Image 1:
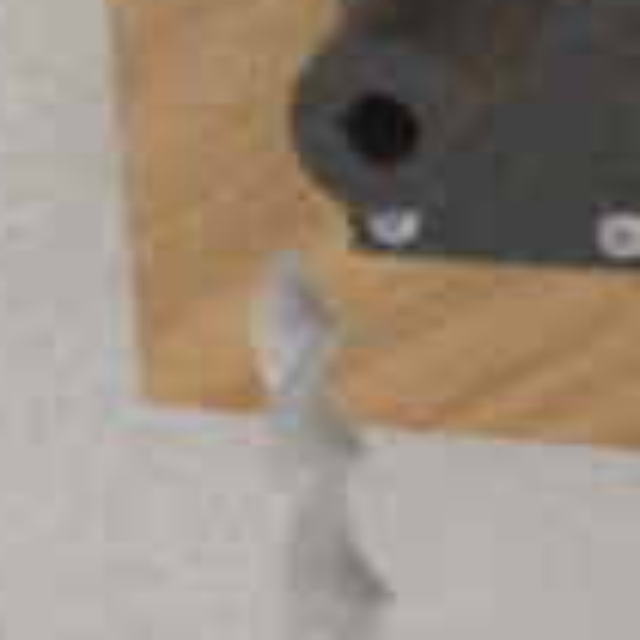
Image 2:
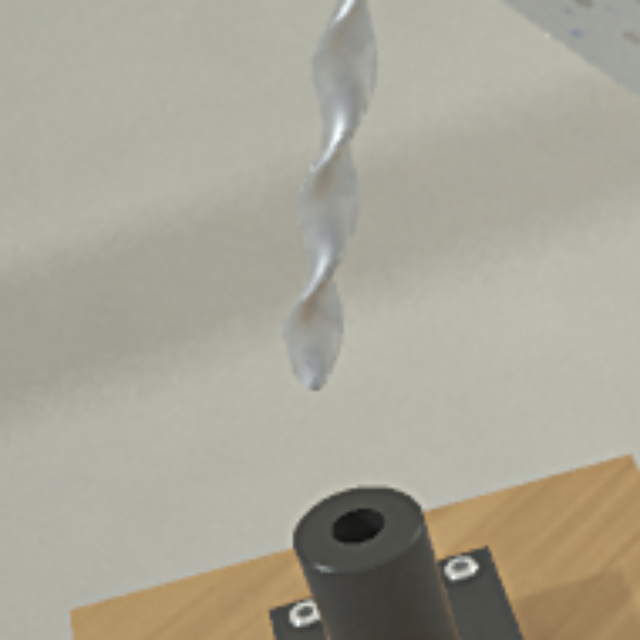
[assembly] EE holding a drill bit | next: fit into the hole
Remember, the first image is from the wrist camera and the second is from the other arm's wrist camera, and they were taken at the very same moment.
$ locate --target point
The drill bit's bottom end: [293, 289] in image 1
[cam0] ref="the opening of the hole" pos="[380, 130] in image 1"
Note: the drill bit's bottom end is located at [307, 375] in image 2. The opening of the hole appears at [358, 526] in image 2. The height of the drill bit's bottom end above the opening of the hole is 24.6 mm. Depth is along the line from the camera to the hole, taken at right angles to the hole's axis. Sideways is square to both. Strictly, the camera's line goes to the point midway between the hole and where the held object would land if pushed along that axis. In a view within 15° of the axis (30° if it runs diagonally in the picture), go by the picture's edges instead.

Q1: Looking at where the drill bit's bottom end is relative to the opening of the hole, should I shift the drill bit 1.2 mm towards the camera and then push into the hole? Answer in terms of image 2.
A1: No. That move goes the wrong way. Tilt the drill bit's tail end 19.7° left, pivoting on its leading end. Shift the drill bit 1.2 mm away from the camera. Then guide it straight in.

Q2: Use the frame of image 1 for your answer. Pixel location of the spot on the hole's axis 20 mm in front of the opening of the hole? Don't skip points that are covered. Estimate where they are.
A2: [312, 243]

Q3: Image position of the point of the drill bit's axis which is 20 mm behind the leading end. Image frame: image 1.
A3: [313, 433]

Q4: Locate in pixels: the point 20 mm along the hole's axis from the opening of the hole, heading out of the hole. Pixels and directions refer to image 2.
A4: [316, 401]

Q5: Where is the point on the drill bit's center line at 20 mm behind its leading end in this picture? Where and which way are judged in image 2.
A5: [326, 217]

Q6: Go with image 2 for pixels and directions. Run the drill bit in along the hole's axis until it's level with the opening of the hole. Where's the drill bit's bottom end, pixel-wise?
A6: [359, 532]

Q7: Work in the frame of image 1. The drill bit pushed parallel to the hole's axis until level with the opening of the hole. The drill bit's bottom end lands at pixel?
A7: [380, 144]
